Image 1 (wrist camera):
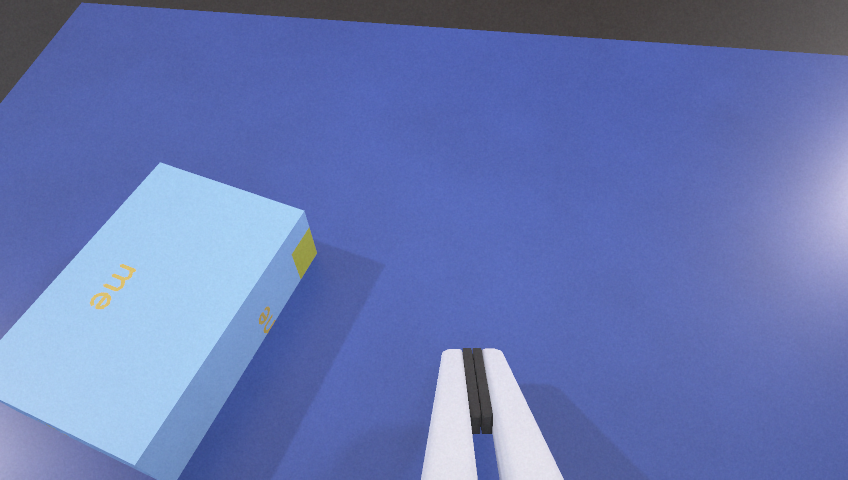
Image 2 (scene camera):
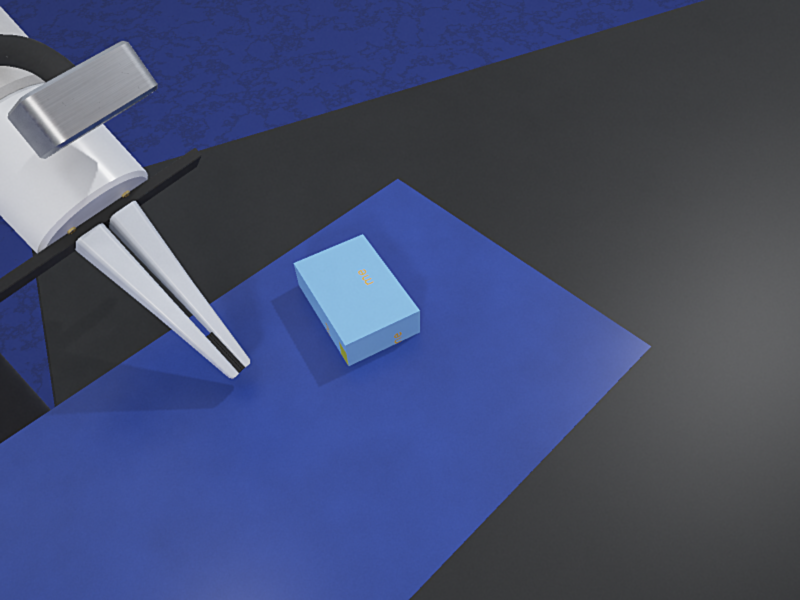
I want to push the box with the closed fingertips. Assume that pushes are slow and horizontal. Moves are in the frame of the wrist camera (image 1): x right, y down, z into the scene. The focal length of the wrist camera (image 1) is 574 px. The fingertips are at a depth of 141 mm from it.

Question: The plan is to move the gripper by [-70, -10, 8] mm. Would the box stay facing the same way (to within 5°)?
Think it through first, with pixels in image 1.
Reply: The push goes from [471, 355] to [199, 310].
In image 1, it goes mostly left.
The center of mass is at [165, 308]. Projected to the push's height, it's at [161, 303].
The push's line passes through the center of mass.
Pushing left, through the center of mass, slides it with almost no turn.
Answer: Yes
